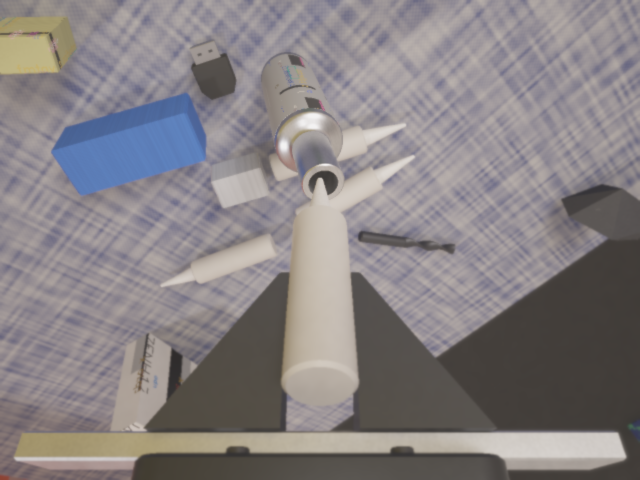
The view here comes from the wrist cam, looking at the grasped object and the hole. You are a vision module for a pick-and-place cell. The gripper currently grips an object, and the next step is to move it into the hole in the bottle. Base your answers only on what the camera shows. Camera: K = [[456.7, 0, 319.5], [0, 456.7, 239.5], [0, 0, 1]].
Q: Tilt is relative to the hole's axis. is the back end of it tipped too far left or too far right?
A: left
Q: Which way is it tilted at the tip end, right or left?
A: right
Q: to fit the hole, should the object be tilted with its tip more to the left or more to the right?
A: left
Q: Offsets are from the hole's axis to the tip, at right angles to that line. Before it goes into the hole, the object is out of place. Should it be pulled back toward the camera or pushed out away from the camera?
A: Pushed out
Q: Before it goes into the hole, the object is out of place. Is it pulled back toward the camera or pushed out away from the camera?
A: Pulled back
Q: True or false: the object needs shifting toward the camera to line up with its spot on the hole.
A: False
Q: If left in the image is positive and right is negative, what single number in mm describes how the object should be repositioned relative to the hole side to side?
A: -0.8 mm
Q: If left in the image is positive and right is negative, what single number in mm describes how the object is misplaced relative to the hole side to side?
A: +0.8 mm
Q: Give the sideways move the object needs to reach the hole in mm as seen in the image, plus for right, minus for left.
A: +0.8 mm
